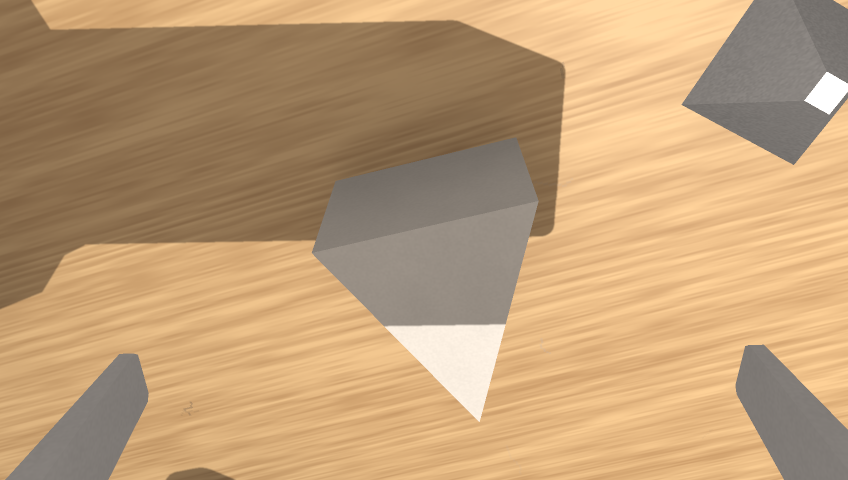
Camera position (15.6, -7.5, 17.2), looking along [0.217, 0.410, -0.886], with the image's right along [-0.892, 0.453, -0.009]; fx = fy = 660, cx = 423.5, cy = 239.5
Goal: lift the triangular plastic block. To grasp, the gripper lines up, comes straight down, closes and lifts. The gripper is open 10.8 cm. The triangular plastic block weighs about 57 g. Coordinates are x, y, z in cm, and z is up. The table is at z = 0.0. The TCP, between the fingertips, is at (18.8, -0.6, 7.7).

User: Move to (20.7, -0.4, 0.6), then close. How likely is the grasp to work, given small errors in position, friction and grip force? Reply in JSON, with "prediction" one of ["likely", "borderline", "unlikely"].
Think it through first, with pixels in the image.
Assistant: Open fingertips: (189, 241) and (571, 234)
Their height above the table: 0.6 cm
Way in: clear.
The fingers overlap it by 3.6 cm from their tips.
Width at the pads: 4.4 cm
Once gripped, the pads press on it about 25° from head-on.
Weight: about 57 g
Center of mass: (442, 256), 0.3 cm horizontally from the middle of where it's gripped
The pads can hold that.
Answer: {"prediction": "likely"}
